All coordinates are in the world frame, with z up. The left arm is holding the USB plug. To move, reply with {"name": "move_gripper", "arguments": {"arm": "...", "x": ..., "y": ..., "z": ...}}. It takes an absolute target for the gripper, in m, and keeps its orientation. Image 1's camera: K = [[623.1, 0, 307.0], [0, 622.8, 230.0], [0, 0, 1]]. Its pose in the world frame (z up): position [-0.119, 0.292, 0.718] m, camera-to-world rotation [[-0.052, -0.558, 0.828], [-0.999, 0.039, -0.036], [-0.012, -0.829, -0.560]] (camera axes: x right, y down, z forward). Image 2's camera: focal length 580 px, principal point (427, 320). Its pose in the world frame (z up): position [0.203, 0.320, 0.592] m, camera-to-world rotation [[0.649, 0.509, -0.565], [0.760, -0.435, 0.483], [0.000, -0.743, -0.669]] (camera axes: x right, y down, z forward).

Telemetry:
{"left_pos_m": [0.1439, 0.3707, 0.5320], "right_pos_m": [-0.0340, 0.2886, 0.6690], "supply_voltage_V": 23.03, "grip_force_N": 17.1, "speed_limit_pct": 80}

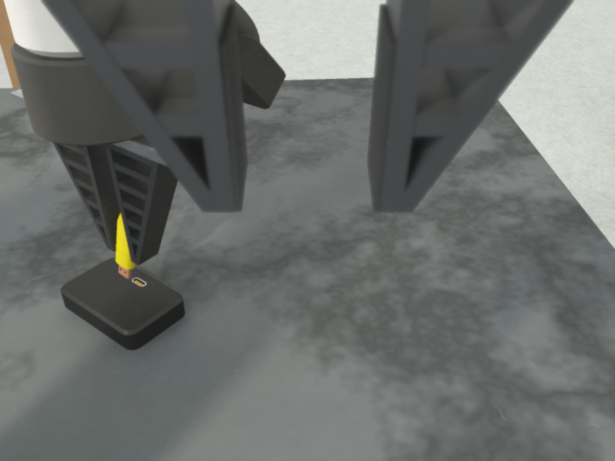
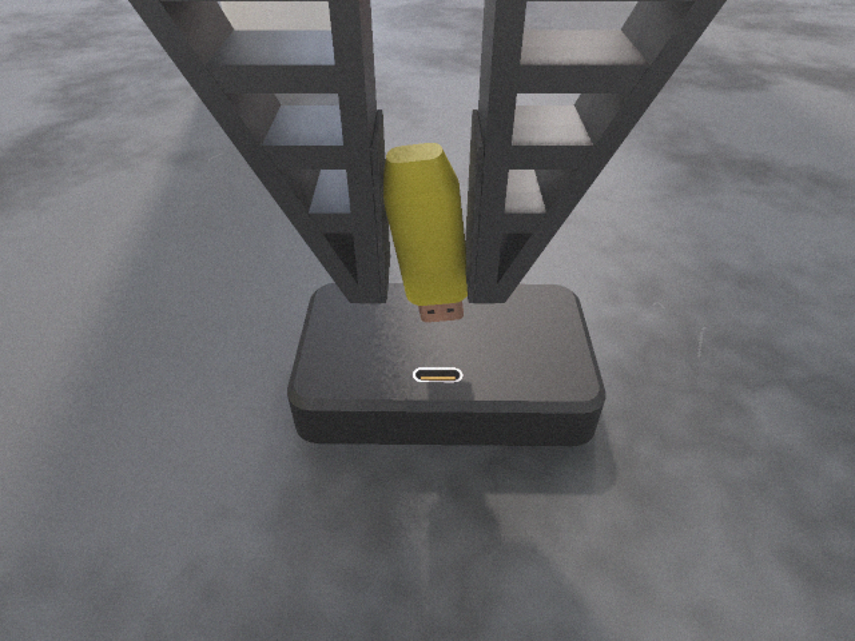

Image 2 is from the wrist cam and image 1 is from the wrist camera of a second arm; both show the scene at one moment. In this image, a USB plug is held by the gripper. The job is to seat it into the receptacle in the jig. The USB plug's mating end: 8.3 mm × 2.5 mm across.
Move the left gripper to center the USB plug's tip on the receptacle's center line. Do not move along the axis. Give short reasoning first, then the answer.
Now at [0.1439, 0.3707, 0.5320]
Move by [0.0048, -0.0052, 0.0000]
x: 0.1439 + 0.0048 = 0.1487
y: 0.3707 - 0.0052 = 0.3655
z: 0.5320 + 0.0000 = 0.5320
Answer: {"name": "move_gripper", "arguments": {"arm": "left", "x": 0.1487, "y": 0.3655, "z": 0.5320}}
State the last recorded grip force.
17.1 N
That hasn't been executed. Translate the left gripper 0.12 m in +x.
{"name": "move_gripper", "arguments": {"arm": "left", "x": 0.2639, "y": 0.3707, "z": 0.5320}}
